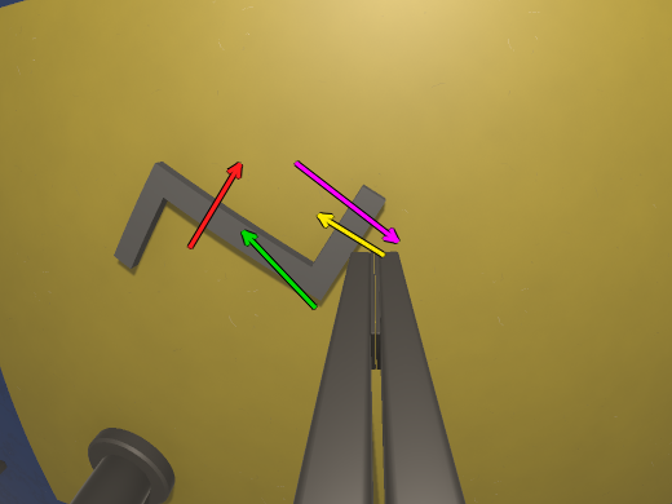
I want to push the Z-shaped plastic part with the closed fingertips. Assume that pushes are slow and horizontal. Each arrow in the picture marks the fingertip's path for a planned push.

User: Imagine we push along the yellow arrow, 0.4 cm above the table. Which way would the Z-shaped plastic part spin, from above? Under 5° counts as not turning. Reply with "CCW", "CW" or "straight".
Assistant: CCW
